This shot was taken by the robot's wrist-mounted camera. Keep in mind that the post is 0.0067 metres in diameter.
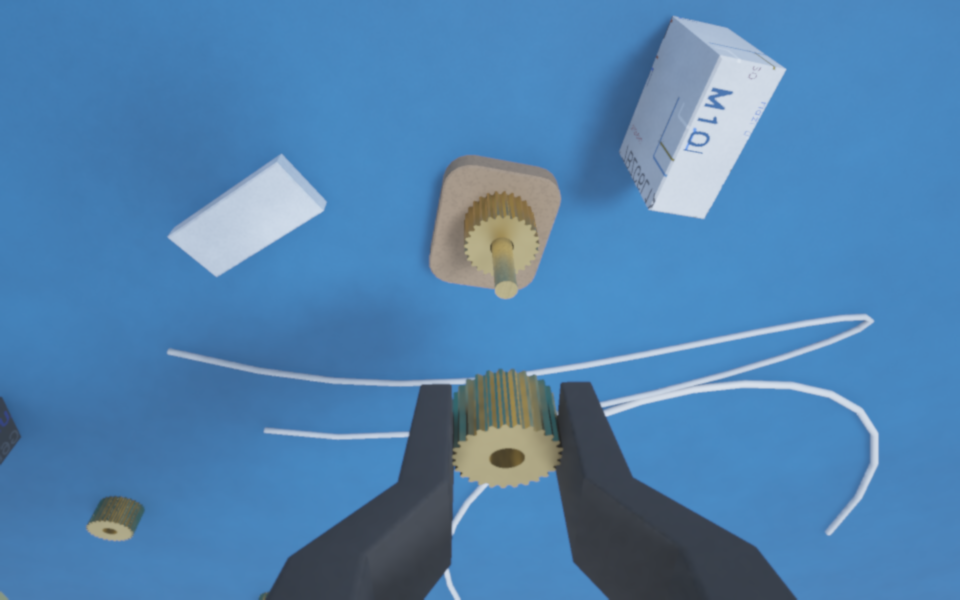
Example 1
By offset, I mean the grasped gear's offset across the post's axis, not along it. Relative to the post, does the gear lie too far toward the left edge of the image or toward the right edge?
It lies too far toward the left edge.
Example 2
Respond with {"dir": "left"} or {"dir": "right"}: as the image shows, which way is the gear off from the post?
{"dir": "left"}
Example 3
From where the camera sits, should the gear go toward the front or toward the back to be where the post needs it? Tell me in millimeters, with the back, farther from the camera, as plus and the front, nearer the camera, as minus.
-1 mm
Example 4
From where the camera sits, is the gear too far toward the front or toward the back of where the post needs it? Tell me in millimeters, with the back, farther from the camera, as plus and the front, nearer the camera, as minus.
+1 mm
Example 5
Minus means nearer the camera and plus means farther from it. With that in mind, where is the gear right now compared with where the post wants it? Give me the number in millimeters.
+1 mm
